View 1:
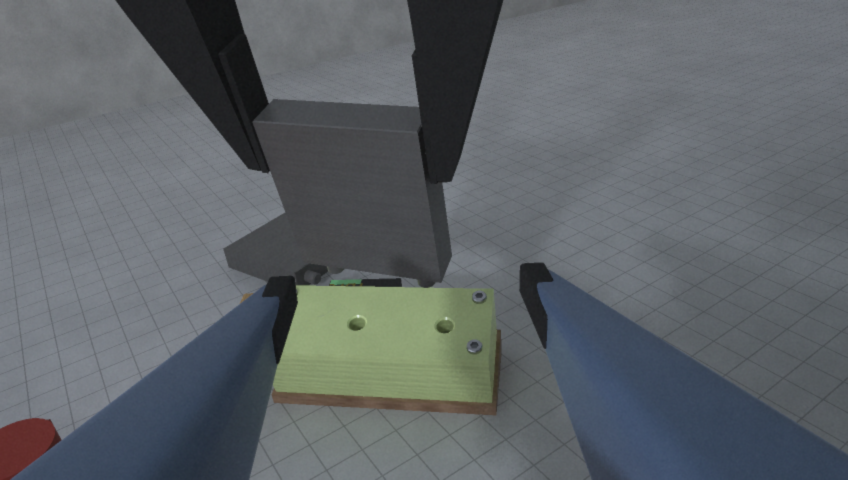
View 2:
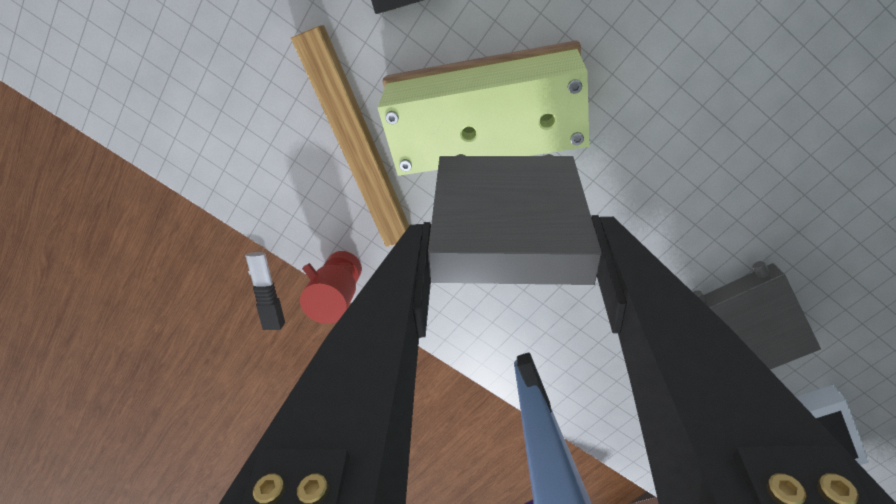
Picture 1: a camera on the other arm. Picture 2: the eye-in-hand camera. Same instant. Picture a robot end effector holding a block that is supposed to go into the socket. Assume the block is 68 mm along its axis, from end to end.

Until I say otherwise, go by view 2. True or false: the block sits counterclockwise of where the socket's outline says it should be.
False.
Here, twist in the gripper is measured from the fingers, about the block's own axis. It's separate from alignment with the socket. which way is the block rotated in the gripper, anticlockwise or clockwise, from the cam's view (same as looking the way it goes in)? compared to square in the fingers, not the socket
clockwise
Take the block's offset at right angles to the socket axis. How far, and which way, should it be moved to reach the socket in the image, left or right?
2.7 mm right
